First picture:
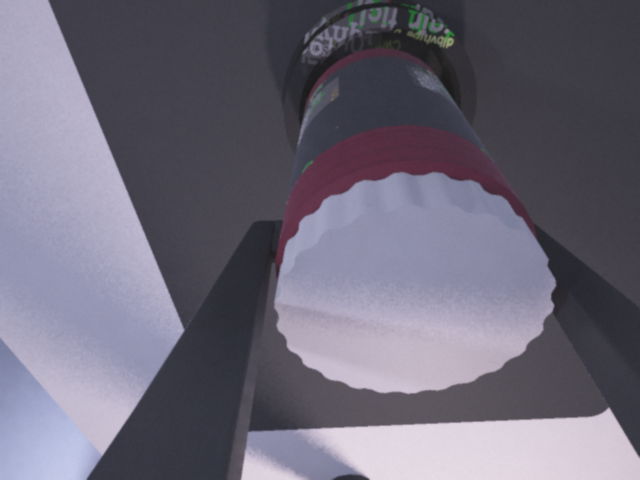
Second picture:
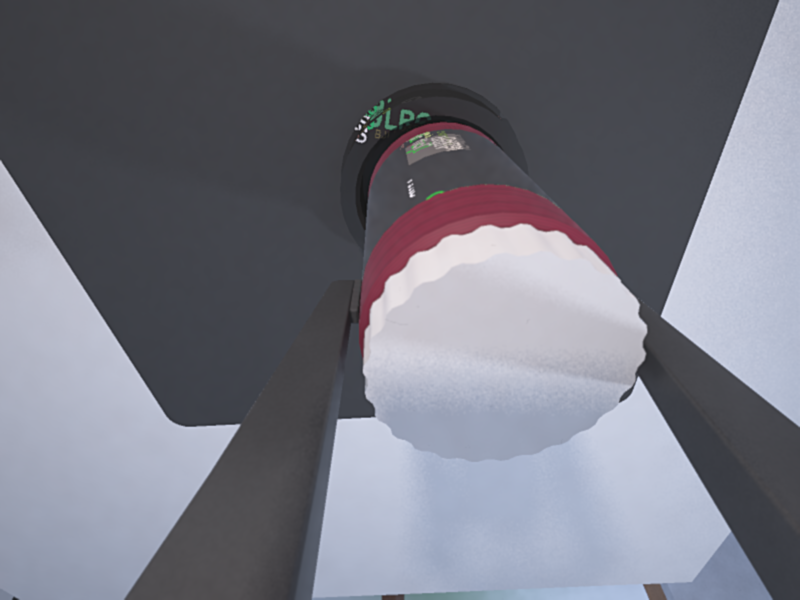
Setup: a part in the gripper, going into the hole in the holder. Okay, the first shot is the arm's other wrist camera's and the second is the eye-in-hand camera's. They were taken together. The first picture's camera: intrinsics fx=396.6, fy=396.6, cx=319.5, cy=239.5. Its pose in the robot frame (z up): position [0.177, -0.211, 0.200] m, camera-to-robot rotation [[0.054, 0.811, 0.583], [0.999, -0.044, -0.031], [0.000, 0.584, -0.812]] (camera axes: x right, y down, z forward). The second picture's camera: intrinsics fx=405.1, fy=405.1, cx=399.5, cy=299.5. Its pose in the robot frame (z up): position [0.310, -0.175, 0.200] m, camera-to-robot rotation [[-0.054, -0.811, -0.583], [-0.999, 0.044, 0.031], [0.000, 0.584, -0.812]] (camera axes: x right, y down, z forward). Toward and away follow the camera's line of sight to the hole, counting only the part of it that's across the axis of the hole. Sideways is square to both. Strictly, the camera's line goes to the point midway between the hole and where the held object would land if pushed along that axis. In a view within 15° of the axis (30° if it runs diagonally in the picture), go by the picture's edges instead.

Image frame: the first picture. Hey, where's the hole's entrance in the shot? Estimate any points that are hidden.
[379, 117]

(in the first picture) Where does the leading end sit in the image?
[374, 124]

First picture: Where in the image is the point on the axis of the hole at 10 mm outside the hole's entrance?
[381, 124]

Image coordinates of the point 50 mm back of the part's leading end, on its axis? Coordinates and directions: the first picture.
[384, 179]

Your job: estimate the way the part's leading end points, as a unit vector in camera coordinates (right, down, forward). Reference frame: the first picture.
[0.04, -0.61, 0.79]

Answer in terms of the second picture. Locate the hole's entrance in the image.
[434, 200]

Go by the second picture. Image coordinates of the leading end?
[439, 197]

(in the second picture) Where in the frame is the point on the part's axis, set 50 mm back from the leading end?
[457, 247]

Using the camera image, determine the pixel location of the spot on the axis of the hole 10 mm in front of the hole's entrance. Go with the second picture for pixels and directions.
[435, 208]

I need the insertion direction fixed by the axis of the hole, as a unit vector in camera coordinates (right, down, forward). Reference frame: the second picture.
[0.00, -0.58, 0.81]

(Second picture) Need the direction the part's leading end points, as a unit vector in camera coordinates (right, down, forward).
[-0.04, -0.55, 0.83]

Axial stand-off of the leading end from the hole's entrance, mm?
2.8 mm

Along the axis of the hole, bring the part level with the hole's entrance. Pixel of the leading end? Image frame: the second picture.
[439, 195]

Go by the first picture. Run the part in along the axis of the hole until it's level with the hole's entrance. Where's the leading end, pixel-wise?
[373, 122]

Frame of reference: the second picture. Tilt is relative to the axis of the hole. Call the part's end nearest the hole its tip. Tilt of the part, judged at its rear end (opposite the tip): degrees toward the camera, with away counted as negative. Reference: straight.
2°

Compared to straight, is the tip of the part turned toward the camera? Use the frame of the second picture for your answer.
No

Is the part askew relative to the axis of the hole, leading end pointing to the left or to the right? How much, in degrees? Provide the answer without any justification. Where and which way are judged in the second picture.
Left, 3°

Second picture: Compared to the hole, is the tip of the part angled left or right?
Left.

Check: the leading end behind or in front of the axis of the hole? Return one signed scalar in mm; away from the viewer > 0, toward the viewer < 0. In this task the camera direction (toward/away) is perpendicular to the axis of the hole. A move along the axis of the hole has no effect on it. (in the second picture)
-1.7

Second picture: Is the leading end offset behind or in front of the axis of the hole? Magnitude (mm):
In front, 1.7 mm

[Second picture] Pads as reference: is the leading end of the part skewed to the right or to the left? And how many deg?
Left, 2°

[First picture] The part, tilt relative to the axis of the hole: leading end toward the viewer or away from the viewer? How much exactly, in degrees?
Toward, 1°
